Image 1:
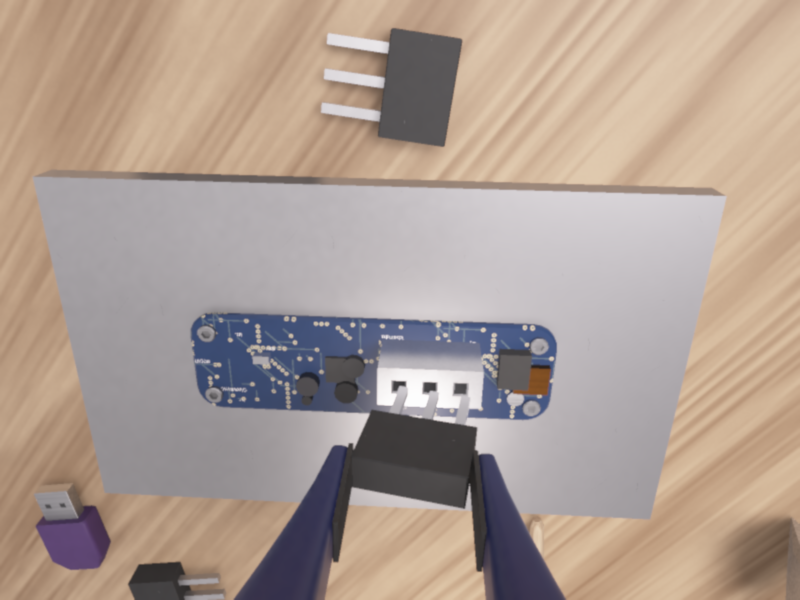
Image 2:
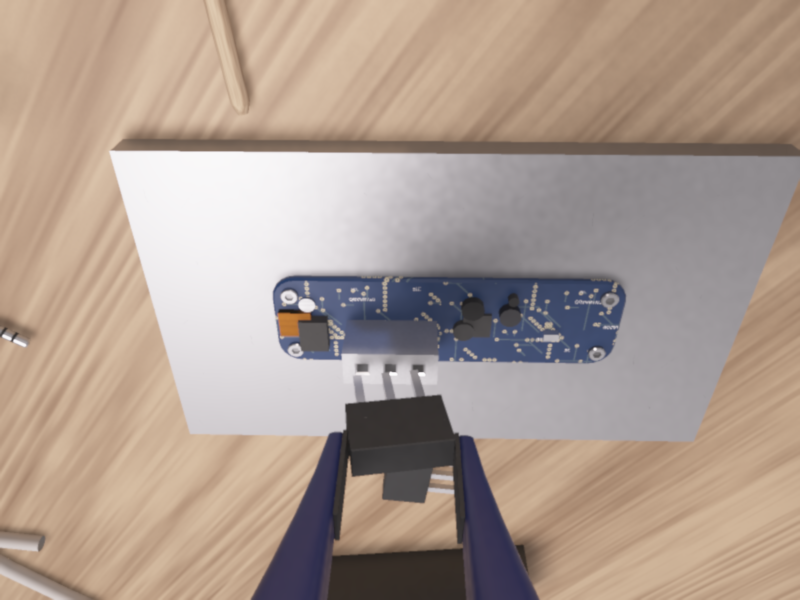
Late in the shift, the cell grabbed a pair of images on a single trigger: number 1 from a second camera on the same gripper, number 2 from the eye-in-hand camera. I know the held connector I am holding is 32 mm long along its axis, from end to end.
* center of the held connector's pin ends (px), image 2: (385,375)
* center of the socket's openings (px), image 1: (429,388)
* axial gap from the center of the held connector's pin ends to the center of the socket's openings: 3 mm
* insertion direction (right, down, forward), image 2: [0.02, -0.58, 0.82]
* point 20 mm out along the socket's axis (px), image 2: (387,421)
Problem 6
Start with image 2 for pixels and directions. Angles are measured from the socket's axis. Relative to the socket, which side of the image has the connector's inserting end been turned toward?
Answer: Left
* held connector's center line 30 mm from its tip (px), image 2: (402,453)
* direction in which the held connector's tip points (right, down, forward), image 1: [0.23, -0.45, 0.86]
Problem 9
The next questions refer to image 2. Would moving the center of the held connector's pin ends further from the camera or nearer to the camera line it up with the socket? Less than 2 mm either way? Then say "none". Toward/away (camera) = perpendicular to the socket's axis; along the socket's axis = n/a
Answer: none
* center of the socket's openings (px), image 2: (390,369)
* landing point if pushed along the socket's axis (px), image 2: (385,369)
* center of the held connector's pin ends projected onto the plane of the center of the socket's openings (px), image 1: (434,389)
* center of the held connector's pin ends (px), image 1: (434,395)
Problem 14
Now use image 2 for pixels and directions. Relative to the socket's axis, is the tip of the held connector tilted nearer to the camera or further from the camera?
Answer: further
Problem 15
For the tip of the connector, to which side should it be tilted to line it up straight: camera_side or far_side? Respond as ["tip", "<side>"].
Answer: ["tip", "camera_side"]
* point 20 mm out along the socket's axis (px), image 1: (429,435)
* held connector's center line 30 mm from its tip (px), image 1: (409,477)
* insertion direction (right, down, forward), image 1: [0.05, -0.41, 0.91]
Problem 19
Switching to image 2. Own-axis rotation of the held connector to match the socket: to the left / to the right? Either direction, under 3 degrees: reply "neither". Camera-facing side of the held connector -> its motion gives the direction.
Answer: neither
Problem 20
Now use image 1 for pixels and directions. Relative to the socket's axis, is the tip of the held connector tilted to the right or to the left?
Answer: right
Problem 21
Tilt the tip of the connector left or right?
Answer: Left
